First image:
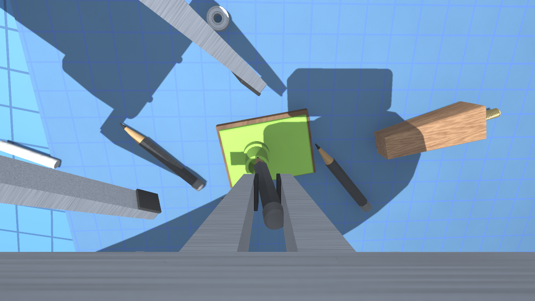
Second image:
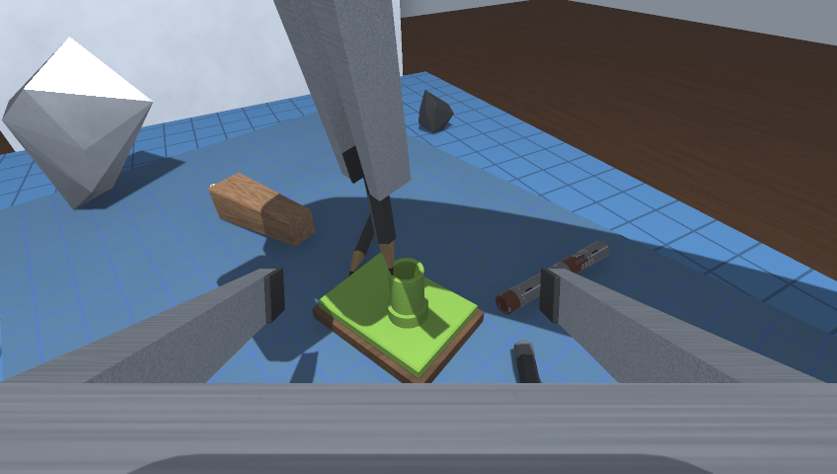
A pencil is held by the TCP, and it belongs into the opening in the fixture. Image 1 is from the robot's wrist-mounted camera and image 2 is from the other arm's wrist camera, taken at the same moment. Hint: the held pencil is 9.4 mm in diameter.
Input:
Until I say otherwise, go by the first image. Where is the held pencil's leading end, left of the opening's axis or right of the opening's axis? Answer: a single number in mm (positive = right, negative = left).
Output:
1
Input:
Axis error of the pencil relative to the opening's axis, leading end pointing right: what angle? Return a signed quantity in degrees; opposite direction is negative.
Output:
-4
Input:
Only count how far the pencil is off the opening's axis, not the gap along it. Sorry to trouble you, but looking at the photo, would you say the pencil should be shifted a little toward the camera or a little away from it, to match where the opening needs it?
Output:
away
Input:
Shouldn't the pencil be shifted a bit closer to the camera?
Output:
No
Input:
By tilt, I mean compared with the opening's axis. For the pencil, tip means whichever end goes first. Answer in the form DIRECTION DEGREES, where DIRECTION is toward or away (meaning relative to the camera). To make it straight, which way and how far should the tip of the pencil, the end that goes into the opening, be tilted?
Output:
toward 2
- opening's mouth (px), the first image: (257, 167)
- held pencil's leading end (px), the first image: (257, 157)
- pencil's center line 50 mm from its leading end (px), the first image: (265, 185)
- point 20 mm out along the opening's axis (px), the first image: (257, 178)
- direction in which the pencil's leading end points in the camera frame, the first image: [-0.12, -0.27, 0.95]
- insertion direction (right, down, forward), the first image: [-0.06, -0.31, 0.95]
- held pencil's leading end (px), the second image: (392, 275)
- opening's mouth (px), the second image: (405, 269)
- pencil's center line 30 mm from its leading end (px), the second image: (382, 222)
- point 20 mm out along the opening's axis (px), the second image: (403, 236)
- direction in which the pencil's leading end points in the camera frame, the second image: [0.10, 0.79, 0.60]
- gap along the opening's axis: 1 mm
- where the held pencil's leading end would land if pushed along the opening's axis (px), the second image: (392, 276)
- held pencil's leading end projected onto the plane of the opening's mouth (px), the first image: (257, 156)
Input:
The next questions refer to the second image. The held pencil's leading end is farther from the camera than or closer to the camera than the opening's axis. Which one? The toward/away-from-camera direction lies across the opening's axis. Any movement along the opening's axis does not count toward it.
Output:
closer
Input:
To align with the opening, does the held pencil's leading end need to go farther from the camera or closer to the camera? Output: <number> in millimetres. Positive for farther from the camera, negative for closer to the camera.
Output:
4
